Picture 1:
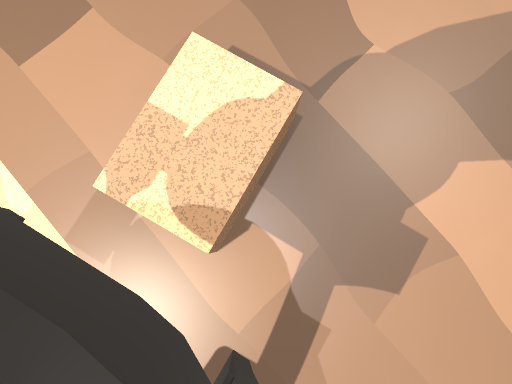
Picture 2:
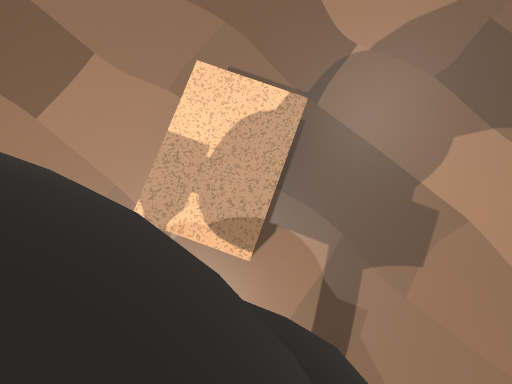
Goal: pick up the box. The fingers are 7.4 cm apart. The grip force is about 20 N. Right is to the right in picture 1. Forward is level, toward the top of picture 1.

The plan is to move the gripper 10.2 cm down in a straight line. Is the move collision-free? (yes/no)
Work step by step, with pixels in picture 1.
Path of the gripper's tip: [115, 301] to [181, 273]
Height above the table: 8.4 cm to -1.7 cm
After 8.5 cm, a finger hits the table at [110, 248].
Answer: no
